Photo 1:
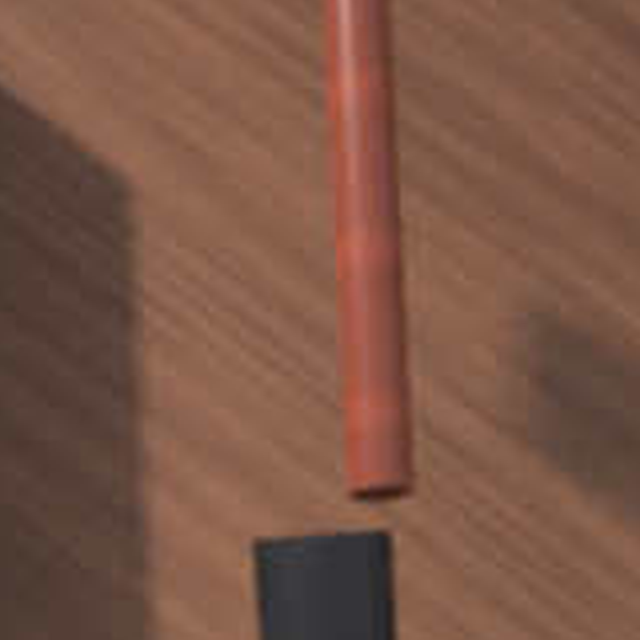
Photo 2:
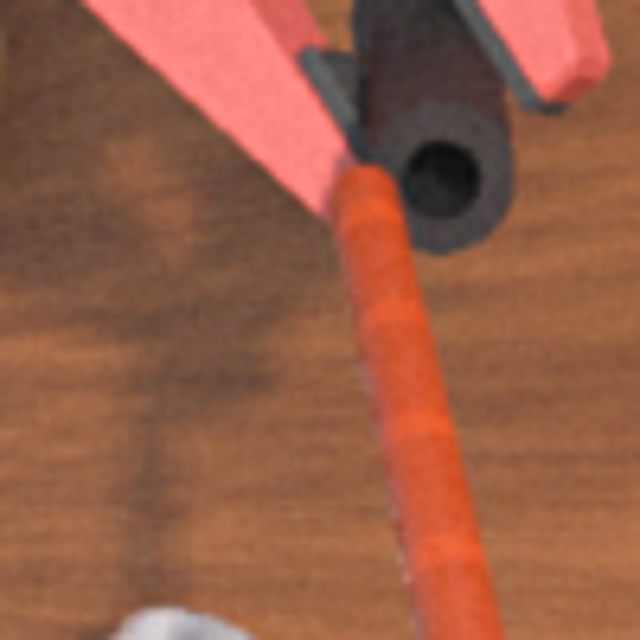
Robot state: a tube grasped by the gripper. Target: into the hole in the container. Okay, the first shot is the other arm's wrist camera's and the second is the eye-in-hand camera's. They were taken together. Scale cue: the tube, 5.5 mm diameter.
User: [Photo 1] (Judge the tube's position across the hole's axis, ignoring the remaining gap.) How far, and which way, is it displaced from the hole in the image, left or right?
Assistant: 5.2 mm right
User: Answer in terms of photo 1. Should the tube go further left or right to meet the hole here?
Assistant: left
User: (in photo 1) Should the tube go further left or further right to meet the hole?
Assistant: left
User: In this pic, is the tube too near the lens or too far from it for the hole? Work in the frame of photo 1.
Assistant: Too near
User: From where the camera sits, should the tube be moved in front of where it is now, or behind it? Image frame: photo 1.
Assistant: behind
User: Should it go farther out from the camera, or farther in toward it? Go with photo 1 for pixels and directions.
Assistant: Farther out from the camera, 3.8 mm.
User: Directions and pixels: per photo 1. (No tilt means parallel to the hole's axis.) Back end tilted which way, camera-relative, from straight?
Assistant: Away from the camera.
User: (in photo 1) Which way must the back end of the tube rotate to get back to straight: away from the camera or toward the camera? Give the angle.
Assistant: Toward the camera, 12.3°
